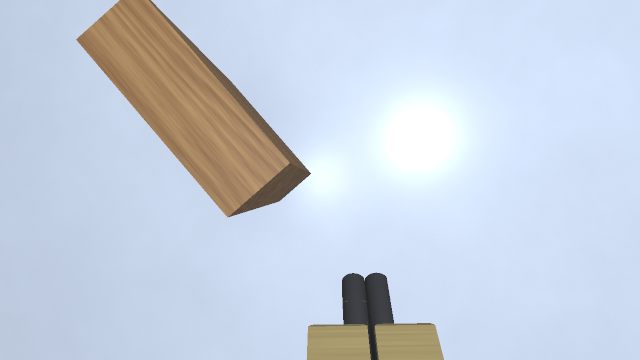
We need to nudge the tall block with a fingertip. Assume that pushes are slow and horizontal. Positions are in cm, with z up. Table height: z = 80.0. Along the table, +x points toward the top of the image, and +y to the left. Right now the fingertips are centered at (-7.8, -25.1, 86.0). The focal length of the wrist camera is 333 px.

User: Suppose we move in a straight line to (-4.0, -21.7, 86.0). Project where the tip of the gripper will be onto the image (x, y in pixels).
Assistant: (272, 182)

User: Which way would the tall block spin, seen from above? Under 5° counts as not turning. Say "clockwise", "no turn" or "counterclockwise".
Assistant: no turn
